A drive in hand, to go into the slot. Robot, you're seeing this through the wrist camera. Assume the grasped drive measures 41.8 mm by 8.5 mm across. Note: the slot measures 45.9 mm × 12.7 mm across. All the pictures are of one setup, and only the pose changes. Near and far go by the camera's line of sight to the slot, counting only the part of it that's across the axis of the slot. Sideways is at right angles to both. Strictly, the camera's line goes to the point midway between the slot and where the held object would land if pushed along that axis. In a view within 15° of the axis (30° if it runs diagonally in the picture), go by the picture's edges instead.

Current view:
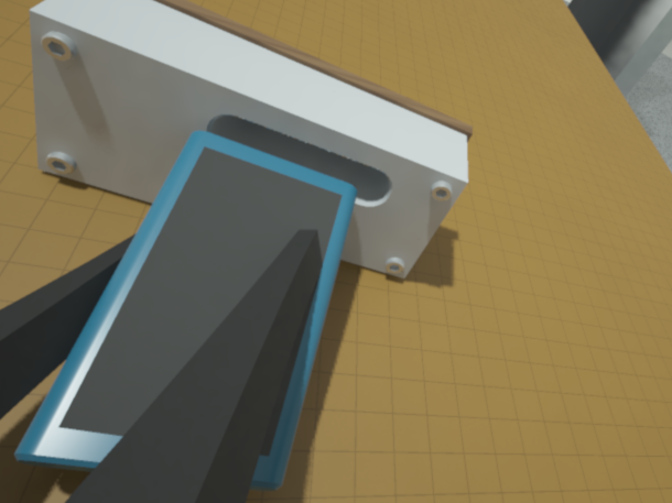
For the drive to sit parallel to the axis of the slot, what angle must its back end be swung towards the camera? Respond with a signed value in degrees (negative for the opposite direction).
13
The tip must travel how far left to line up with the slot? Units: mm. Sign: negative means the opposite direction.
-5.4
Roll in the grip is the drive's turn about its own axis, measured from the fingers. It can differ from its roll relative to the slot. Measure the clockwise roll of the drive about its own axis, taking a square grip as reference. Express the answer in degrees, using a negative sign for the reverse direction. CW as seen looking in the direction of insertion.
30

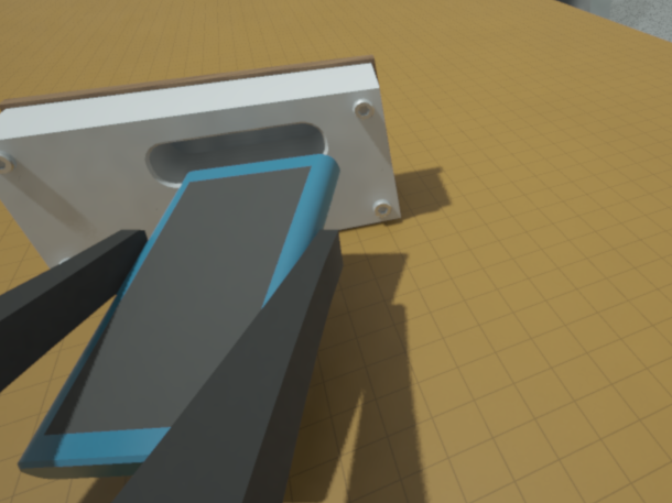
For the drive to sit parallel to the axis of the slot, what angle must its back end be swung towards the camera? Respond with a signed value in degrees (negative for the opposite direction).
19
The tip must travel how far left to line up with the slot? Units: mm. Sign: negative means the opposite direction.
6.4
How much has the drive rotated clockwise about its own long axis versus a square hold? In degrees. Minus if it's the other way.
-10

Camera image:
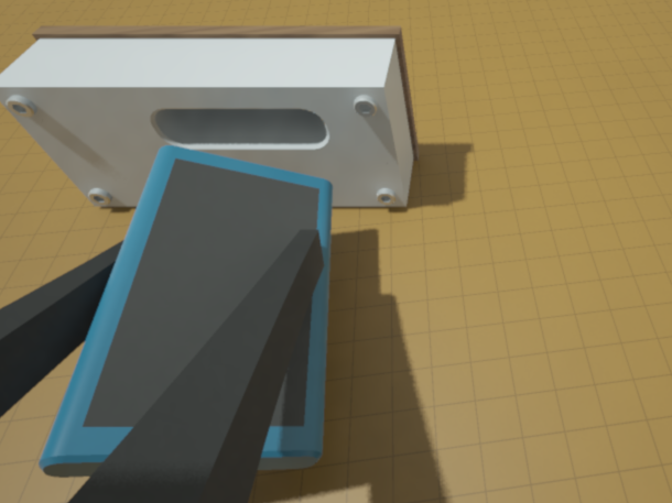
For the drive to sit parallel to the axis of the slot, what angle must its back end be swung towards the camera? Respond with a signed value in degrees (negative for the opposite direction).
-6
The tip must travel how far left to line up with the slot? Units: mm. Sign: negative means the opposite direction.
6.7
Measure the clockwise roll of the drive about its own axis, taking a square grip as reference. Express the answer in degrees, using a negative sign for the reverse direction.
28

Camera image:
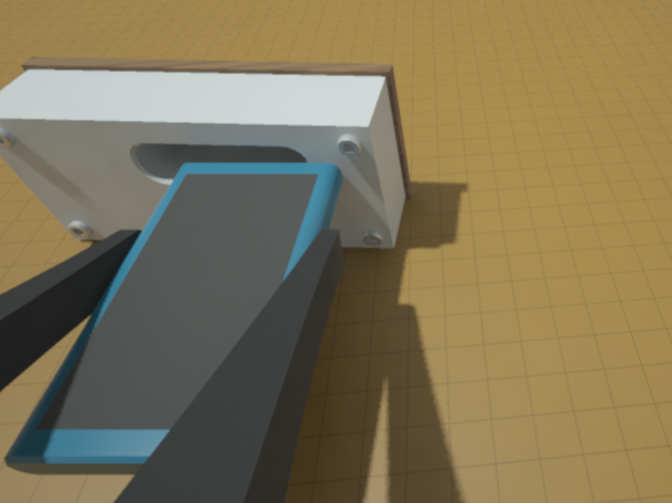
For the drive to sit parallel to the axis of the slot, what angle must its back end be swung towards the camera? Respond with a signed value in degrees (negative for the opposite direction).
0
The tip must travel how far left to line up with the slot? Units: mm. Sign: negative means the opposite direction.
9.4
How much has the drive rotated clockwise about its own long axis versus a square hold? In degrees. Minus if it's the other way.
0

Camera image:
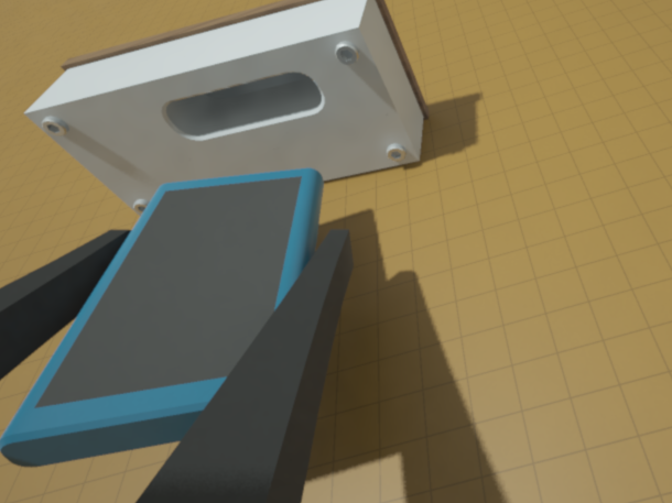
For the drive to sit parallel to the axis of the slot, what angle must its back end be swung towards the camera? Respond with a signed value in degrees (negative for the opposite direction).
-15
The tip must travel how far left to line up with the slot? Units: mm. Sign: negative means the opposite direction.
8.5
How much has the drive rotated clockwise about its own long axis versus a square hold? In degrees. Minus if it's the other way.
-1

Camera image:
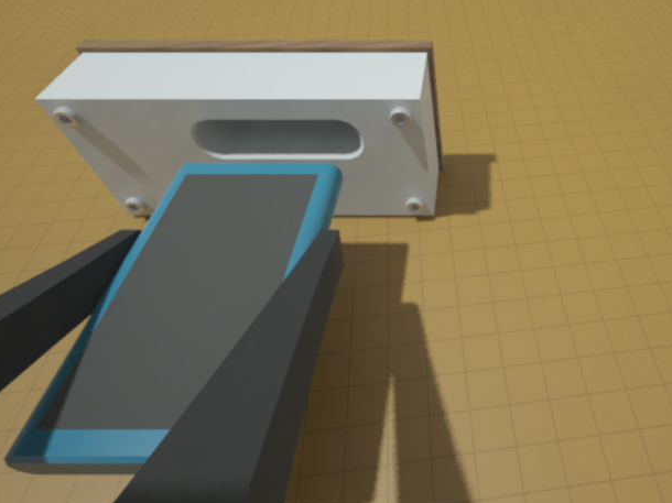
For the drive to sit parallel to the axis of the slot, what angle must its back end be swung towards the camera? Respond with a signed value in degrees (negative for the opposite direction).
0
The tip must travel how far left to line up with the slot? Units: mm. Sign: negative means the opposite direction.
0.0
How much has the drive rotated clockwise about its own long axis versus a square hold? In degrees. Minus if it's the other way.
0

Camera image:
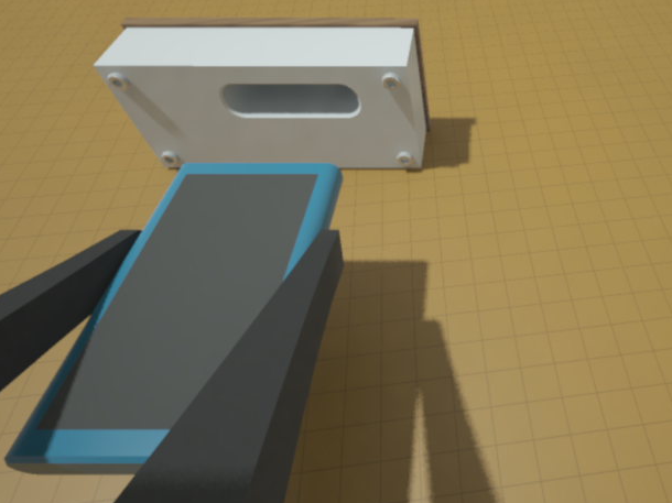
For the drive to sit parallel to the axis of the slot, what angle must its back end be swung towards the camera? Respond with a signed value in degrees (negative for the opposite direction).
-2
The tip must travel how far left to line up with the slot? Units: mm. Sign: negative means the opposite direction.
0.7
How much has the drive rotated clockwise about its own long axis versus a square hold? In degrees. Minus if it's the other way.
0

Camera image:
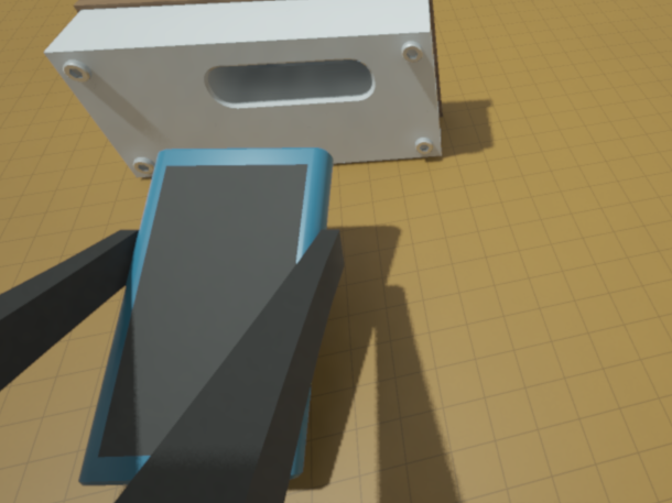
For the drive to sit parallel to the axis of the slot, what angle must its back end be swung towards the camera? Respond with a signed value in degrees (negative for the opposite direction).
20
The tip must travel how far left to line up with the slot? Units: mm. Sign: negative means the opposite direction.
-5.4
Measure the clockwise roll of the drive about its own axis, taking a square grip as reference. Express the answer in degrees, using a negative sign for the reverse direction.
1
